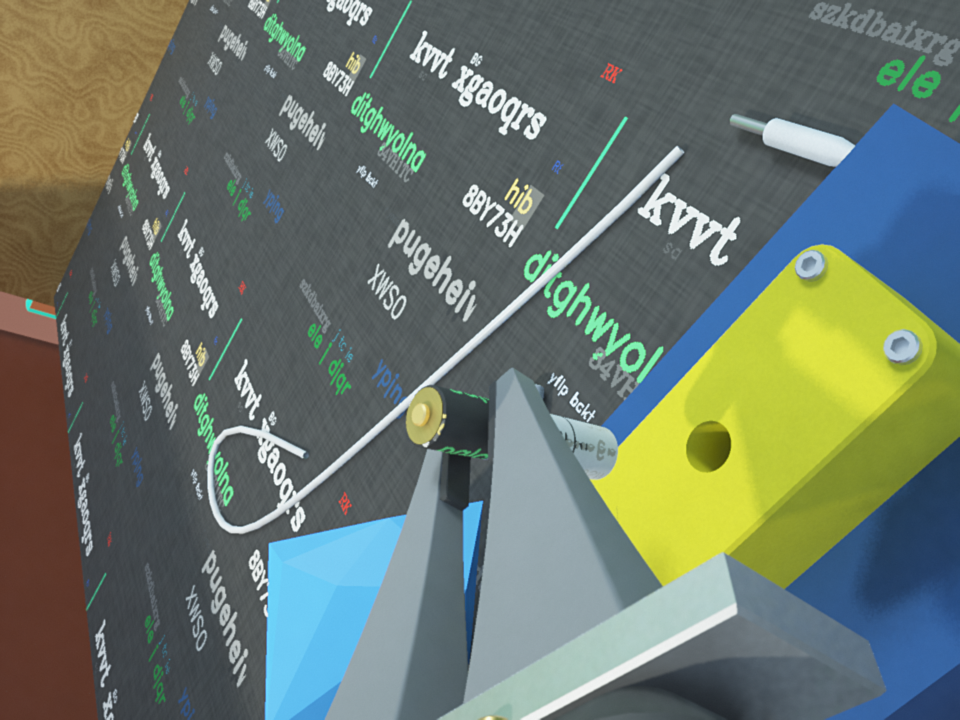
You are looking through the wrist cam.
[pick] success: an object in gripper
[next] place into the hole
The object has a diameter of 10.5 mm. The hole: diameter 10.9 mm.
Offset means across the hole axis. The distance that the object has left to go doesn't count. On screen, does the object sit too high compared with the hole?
No

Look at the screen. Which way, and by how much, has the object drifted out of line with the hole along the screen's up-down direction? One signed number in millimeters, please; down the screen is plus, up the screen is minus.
+8.2 mm

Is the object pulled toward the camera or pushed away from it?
pushed

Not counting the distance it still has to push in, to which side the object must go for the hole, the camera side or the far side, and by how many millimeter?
To the camera side, 8.5 mm.

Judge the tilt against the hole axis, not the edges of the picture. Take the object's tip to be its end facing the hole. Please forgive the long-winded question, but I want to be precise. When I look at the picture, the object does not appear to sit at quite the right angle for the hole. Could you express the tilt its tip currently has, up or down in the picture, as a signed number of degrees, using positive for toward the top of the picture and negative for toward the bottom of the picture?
+3°
